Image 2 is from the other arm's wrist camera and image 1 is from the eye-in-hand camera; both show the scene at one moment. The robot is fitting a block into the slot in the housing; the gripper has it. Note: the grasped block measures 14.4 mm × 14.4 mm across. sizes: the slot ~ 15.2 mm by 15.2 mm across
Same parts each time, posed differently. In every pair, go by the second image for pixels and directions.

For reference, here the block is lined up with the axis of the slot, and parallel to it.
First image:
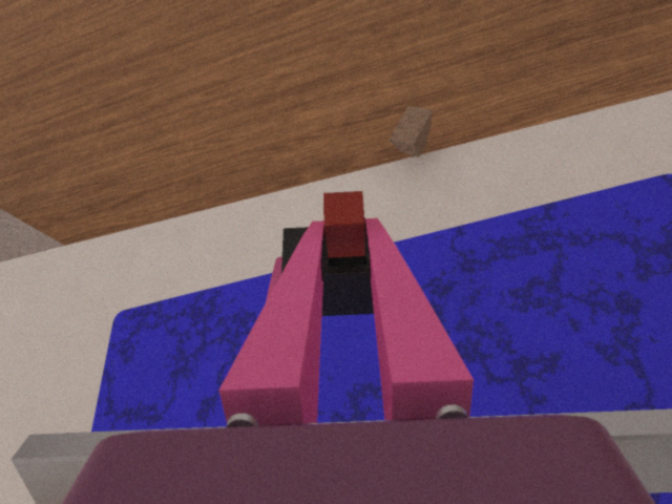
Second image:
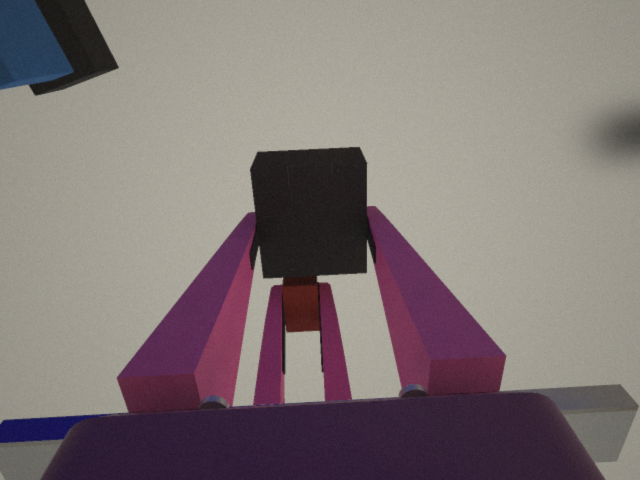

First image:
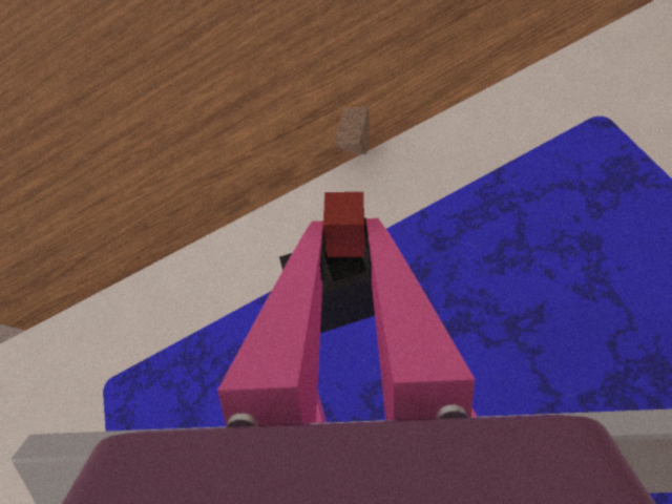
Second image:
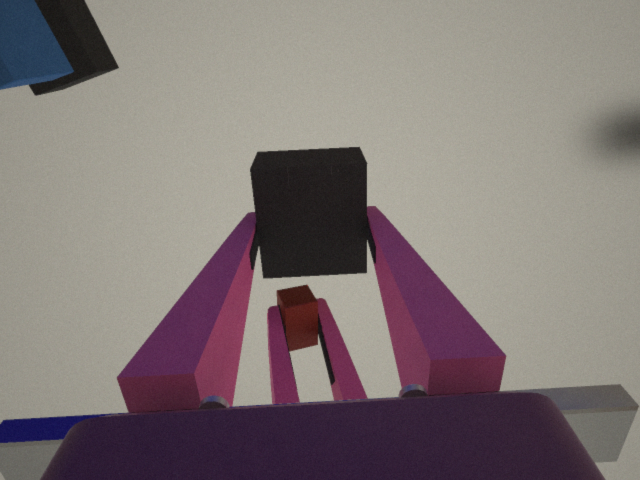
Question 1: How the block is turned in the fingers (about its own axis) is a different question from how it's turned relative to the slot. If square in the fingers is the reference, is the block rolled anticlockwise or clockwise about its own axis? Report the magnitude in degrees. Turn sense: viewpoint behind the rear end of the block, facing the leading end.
Clockwise, 3 deg
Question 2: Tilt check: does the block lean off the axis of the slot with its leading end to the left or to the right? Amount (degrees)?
Right, 3 deg
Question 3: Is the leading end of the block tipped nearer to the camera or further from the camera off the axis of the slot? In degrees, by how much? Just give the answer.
0 deg
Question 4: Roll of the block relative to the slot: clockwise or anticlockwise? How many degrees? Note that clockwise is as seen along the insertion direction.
Clockwise, 18 deg
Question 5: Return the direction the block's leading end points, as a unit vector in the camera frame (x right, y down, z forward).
[0.01, -0.91, -0.42]

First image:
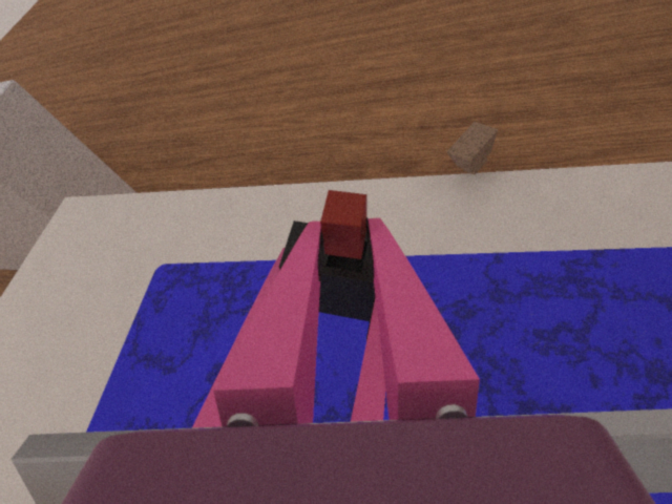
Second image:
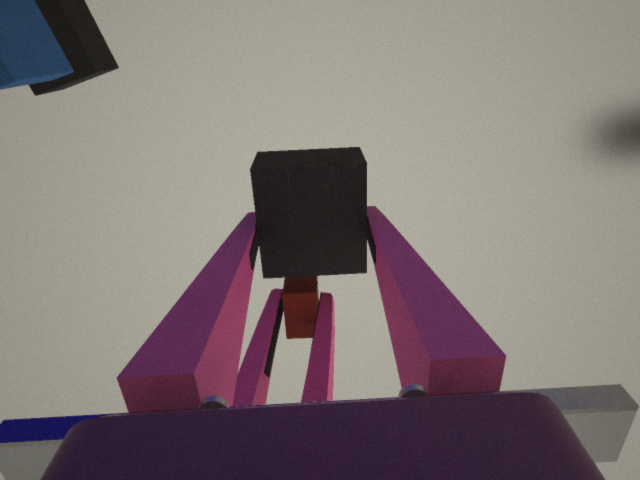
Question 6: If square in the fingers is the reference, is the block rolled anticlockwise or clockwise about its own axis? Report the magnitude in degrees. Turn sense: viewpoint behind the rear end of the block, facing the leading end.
Clockwise, 12 deg
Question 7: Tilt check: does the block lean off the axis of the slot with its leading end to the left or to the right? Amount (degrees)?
0 deg
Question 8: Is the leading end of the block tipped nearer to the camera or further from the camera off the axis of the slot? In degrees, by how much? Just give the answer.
0 deg
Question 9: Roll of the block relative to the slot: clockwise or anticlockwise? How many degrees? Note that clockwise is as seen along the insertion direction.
Anticlockwise, 2 deg
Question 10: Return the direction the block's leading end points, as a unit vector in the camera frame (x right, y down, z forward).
[-0.04, -0.90, -0.43]
